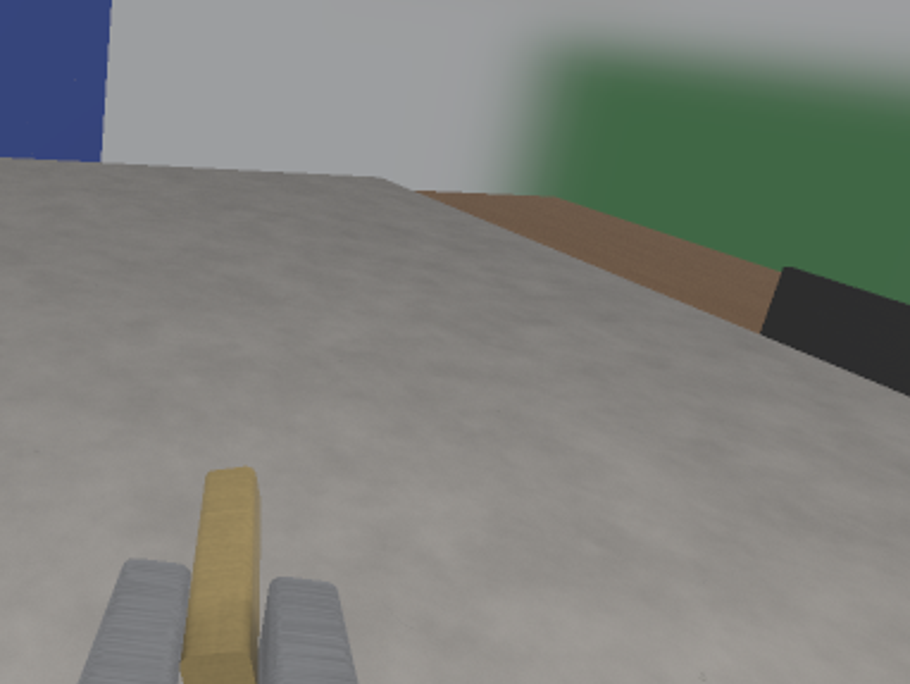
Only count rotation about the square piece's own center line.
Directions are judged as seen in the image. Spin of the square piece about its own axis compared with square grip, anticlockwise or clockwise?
Anticlockwise

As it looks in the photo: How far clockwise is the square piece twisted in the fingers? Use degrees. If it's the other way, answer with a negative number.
-16.4

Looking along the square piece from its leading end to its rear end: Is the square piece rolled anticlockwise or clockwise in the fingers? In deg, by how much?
Clockwise, 16.4°

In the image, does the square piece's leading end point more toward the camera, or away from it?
Away

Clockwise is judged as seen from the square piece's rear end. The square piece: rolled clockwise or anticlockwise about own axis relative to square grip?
Anticlockwise
